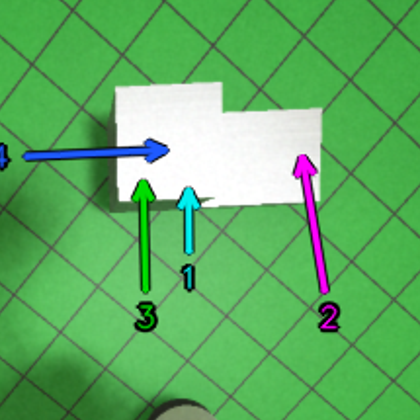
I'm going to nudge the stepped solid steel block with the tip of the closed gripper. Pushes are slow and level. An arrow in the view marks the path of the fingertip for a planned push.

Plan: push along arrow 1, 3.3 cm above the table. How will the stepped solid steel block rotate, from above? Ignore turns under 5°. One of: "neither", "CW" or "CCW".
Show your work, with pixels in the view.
The push goes from (189, 251) to (188, 191).
In the view, it goes mostly up.
The center of mass is at (185, 158).
The push's line passes through the center of mass.
Pushing up, through the center of mass, slides it with almost no turn.
Answer: neither
